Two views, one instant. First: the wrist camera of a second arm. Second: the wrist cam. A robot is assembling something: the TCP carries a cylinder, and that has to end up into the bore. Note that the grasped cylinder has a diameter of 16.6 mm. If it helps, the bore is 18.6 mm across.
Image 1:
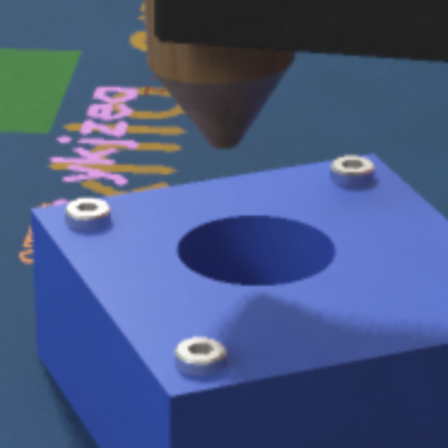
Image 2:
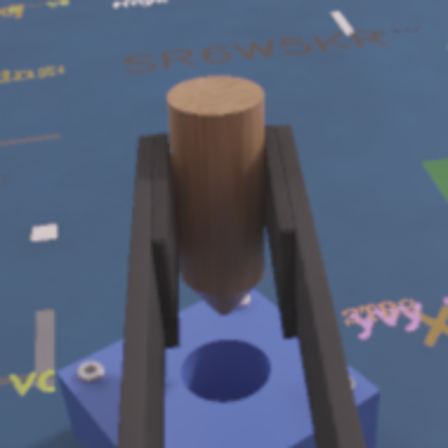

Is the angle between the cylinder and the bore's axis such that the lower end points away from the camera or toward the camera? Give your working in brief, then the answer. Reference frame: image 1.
Lower end at [224, 143]
10 mm back along its center line: [221, 58]
If it were straight, that would be at [225, 59]
The difference has a component of 1.3 px away from the camera
At about 3.3 px/mm, that's 1.3 / 3.3 = 0.4 mm
Its tail end leans asin(0.4 / 10) = 2° that way, so its lower end points toward the camera
Final answer: Toward

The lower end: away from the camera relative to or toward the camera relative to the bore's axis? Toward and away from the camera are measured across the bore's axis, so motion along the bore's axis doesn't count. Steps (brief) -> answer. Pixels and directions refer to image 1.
Image 1: lower end at [224, 143], bore at [256, 249]
Image 2: lower end at [224, 310], bore at [225, 369]
Let g be the gap along the axis, d the offset away from image 1's camera, and s the offset to the right in image 1
s ≈ -3.9 mm
In image 1 it looks 11.9 mm out along the axis: 0.9 g + 0.44 d = 11.9
In image 2 it looks 0.8 mm across the axis (right is positive): 0.99 d + 0.16 s = 0.8
Solving: g = 12.5 mm, d = 1.4 mm
Final answer: Away

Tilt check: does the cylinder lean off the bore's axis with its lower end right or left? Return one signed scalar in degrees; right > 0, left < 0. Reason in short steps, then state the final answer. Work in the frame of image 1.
Lower end at [224, 143]
10 mm back along its center line: [221, 58]
If it were straight, that would be at [225, 59]
The difference has a component of 4.2 px left
At about 8.94 px/mm, that's 4.2 / 8.94 = 0.5 mm
Its tail end leans asin(0.5 / 10) = 3° that way, so its lower end points right
Final answer: 3
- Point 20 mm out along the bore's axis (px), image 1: [259, 86]
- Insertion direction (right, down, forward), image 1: [0.01, 0.83, 0.56]
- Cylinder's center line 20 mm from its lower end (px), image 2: [220, 225]
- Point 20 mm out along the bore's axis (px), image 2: [219, 295]
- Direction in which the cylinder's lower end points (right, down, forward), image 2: [0.02, 0.86, 0.51]
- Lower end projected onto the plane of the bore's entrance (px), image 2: [228, 355]
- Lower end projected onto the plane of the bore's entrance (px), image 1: [223, 243]
